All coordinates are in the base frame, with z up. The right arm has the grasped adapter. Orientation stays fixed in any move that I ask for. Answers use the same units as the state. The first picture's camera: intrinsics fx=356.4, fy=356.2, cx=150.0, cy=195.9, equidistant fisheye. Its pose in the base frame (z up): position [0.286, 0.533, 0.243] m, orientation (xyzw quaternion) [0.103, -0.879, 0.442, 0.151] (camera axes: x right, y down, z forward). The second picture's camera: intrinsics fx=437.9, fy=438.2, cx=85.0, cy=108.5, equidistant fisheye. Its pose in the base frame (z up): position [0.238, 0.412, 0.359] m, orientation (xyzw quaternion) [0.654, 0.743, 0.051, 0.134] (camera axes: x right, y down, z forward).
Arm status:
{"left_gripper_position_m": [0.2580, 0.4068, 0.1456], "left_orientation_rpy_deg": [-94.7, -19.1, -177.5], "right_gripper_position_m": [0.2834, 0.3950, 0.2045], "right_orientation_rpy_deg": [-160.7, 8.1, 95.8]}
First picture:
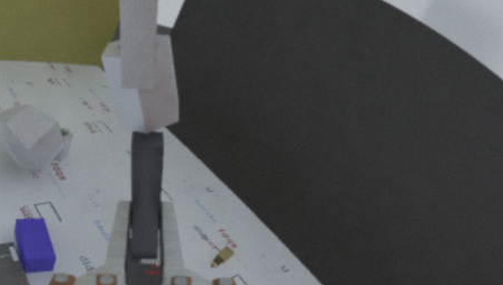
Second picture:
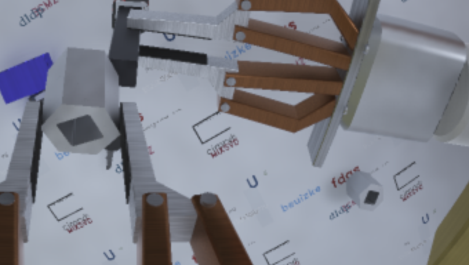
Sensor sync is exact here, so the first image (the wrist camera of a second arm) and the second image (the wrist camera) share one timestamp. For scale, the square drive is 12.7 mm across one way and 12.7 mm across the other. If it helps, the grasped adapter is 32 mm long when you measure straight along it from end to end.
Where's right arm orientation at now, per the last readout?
[-160.7, 8.1, 95.8]
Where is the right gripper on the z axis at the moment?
0.2045
